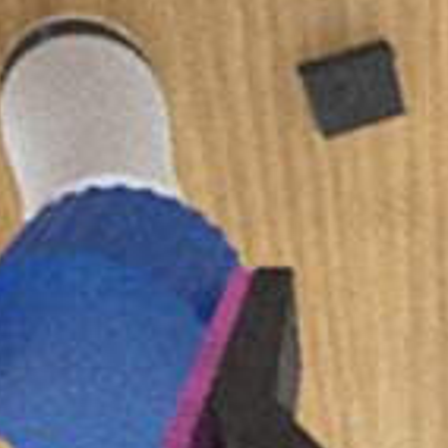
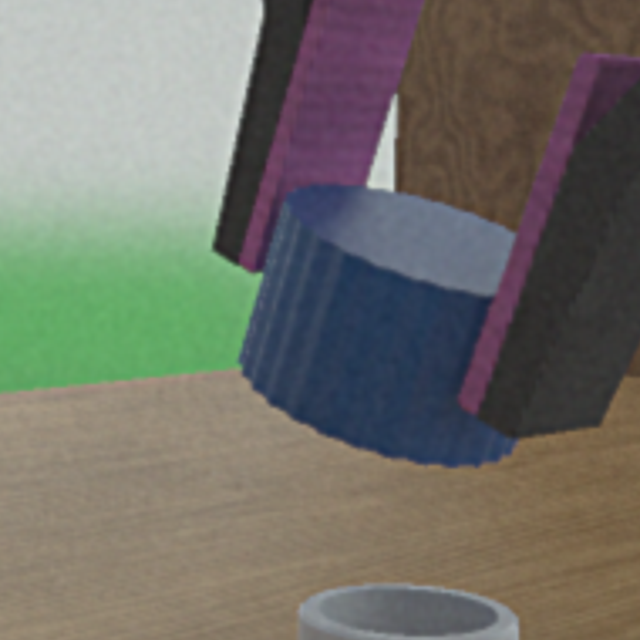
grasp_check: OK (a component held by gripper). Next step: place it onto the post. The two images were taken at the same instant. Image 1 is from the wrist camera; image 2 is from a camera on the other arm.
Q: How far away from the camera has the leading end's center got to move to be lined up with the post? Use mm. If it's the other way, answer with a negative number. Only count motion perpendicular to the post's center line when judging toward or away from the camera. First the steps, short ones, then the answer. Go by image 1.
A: Image 1: leading end at [132, 293], post at [113, 248]
Image 2: leading end at [376, 396], post at [407, 610]
Let g be the gap along the axis, d the offset away from image 1's camera, and s the offset to the right in image 1
s ≈ 1.0 mm
In image 1 it looks 5.5 mm out along the axis: 0.43 g + 0.9 d - 0.01 s = 5.5
In image 2 it looks 20.6 mm out along the axis: 0.97 g + 0.21 d + 0.16 s = 20.6
Solving: g = 22.0 mm, d = -4.4 mm
Answer: 4.4

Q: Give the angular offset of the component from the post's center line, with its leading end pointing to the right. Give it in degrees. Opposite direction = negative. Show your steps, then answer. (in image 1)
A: Leading end at [132, 293]
10 mm back along its center line: [107, 337]
If it were straight, that would be at [141, 333]
The difference has a component of 34.3 px to the left
At about 9.58 px/mm, that's 34.3 / 9.58 = 3.6 mm
Its tail end leans asin(3.6 / 10) = 21° that way, so its leading end points to the right
Answer: 21
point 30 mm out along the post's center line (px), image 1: [137, 359]
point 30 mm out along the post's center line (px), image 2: [413, 314]
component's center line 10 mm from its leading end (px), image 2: [406, 304]
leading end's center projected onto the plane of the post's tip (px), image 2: [372, 616]
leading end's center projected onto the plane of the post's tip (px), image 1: [114, 218]

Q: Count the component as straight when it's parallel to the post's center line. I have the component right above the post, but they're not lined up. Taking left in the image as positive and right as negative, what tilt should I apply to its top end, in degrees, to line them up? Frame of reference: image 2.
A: 16°
